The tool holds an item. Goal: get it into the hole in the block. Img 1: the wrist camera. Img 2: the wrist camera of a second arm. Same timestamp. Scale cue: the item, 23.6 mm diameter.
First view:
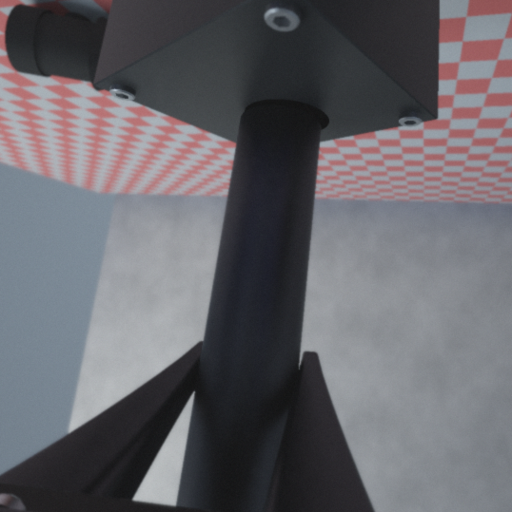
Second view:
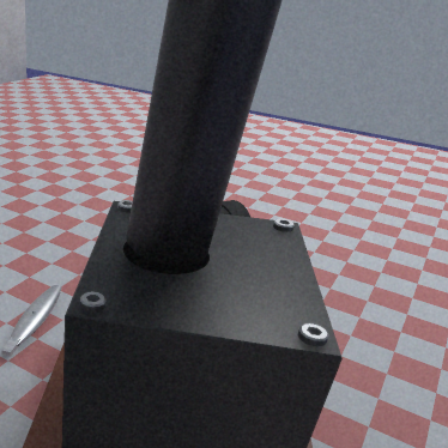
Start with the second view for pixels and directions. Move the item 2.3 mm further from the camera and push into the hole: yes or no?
No. That move goes the wrong way. Tilt the item's back end 5 degrees to the left and 3 degrees further from the camera, pivoting on its tip. Move the item 2.3 mm nearer to the camera. Then push it straight in.
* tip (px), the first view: [281, 126]
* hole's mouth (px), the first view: [287, 118]
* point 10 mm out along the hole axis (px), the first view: [283, 150]
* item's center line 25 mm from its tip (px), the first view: [270, 207]
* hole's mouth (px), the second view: [166, 251]
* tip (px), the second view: [167, 242]
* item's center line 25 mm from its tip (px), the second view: [186, 159]
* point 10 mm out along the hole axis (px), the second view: [170, 219]
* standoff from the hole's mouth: 2.0 mm
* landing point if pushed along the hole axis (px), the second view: [166, 248]
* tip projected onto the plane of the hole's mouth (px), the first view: [281, 119]
